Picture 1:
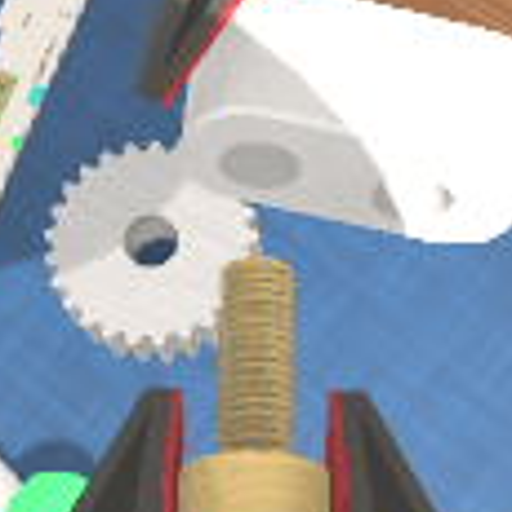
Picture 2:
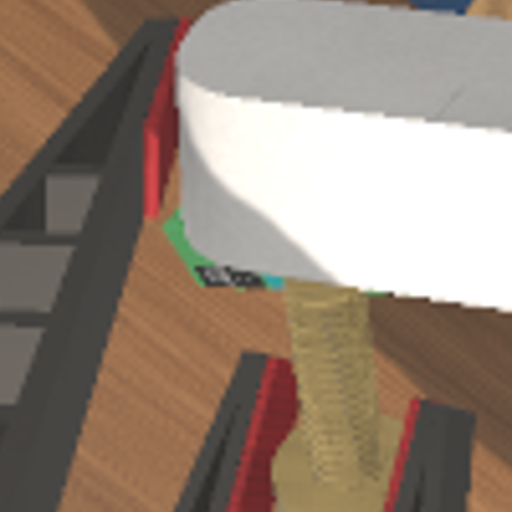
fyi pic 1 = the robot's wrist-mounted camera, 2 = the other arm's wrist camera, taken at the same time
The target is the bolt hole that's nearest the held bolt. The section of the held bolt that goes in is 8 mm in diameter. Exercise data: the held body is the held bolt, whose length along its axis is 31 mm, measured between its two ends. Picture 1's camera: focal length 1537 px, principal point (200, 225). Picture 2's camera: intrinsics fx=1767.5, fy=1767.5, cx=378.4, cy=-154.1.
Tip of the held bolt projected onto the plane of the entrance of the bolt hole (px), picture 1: (264, 191)
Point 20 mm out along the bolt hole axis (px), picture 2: (292, 387)
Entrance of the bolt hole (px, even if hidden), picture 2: (289, 212)
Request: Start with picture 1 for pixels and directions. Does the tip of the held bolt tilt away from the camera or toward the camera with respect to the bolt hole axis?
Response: Toward
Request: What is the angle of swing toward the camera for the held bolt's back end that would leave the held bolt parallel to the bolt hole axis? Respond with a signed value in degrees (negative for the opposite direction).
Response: 3
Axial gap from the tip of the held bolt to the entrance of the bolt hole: 10.3 mm
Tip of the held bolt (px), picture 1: (256, 271)
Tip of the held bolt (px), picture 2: (323, 277)
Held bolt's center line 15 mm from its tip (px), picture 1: (255, 401)
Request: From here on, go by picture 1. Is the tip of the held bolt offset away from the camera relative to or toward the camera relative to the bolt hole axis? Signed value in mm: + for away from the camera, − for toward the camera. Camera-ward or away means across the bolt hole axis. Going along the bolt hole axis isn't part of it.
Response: 4.9
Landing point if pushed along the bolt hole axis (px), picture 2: (322, 186)
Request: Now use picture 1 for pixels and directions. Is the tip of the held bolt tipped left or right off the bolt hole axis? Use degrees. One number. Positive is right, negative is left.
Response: -5
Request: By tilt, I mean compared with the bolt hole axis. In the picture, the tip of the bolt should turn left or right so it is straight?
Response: right
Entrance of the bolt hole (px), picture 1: (259, 166)
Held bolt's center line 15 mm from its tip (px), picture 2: (338, 400)
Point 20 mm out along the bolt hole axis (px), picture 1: (242, 329)
